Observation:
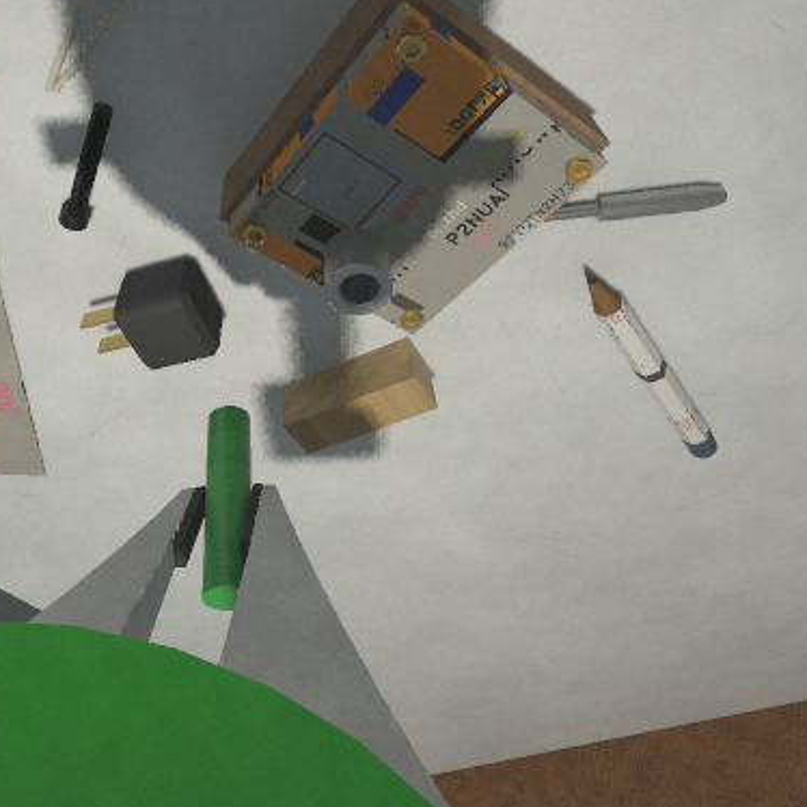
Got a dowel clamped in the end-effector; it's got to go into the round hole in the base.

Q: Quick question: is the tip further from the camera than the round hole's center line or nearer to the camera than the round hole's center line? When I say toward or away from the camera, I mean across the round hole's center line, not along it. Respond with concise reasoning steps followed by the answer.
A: Tip at [229, 419], round hole at [359, 291]
Gap along the axis ≈ 29.8 mm
Pushed straight in, it lands at [236, 332]
Its miss has a component of 40.9 px further from the camera
Scale that way ≈ 2.71 px/mm
Offset = 40.9 / 2.71 = 15.1 mm
=> further

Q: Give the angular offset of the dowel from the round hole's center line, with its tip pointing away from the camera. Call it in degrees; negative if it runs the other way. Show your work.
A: If it were straight, the dowel would be seen about 52° from end-on
It's seen about 52° from end-on
Its tail end leans 52 - 52 = 0°
=> 0

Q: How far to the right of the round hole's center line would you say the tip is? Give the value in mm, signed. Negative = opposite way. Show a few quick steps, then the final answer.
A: Tip at [229, 419], round hole at [359, 291]
Gap along the axis ≈ 29.8 mm
Pushed straight in, it lands at [236, 332]
Its miss has a component of 123.7 px to the left
Scale that way ≈ 3.7 px/mm
Offset = 123.7 / 3.7 = 33.4 mm
=> -33.4

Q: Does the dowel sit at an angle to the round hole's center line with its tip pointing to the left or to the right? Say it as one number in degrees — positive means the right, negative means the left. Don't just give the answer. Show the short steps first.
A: Tip at [229, 419]
30 mm back along its center line: [228, 533]
If it were straight, that would be at [219, 533]
The difference has a component of 9.0 px to the right
At about 4.72 px/mm, that's 9.0 / 4.72 = 1.9 mm
Its tail end leans asin(1.9 / 30) = 4° that way, so its tip points to the left
=> -4

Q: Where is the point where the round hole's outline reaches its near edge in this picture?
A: [360, 275]

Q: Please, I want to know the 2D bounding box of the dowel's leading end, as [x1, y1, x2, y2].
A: [208, 405, 250, 432]

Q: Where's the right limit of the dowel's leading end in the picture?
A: [250, 418]
